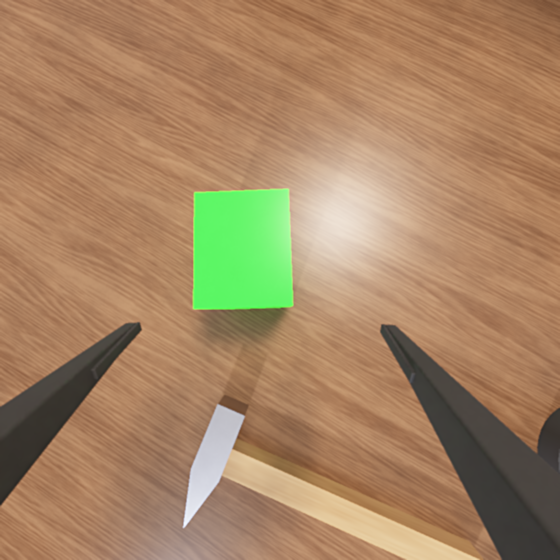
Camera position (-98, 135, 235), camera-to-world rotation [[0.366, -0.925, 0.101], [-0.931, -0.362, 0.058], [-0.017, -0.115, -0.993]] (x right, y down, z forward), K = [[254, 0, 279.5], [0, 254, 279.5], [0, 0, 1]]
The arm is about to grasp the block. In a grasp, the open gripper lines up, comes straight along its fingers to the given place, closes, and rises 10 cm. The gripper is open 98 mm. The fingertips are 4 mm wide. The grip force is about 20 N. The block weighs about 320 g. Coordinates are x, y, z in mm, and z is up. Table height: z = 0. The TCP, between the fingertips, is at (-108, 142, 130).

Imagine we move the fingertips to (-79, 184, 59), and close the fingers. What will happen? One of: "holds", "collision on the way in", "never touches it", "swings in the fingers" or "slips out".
holds

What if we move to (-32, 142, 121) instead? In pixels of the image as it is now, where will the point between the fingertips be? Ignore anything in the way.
(321, 175)

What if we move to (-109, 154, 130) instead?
(231, 318)
